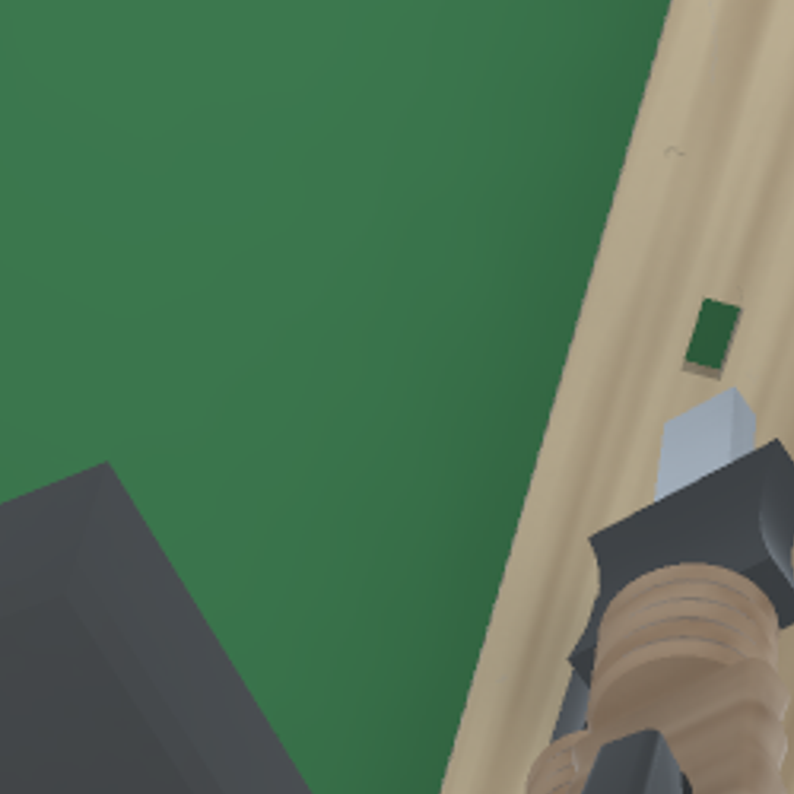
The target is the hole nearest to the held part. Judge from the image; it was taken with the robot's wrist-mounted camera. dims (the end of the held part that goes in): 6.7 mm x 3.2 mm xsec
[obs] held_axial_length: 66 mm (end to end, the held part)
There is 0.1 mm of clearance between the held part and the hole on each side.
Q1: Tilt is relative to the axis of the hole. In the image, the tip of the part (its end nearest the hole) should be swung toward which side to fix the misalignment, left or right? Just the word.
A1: left
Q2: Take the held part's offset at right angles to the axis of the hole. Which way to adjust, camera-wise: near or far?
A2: Near.
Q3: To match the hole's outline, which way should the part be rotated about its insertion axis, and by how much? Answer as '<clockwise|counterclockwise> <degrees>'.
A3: counterclockwise 42
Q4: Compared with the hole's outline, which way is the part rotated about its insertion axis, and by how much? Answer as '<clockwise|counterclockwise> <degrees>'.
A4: clockwise 42
